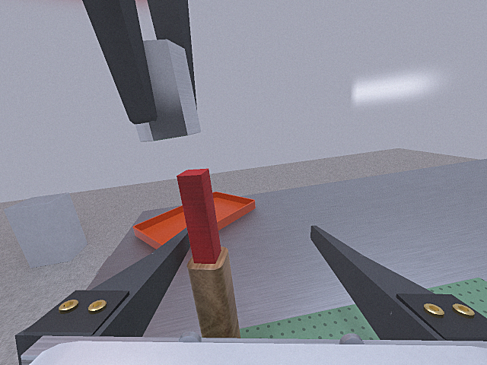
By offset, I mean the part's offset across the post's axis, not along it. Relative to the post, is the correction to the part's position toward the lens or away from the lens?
Away from the lens

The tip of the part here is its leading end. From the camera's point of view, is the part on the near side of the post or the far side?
The near side.

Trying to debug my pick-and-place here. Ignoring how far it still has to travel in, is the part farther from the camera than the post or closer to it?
Closer

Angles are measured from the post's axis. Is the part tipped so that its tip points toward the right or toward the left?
Its tip points toward the right.

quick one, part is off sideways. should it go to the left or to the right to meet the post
to the right

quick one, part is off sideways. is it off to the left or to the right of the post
to the left

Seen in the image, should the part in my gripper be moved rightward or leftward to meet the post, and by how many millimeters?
Rightward, 6.7 mm
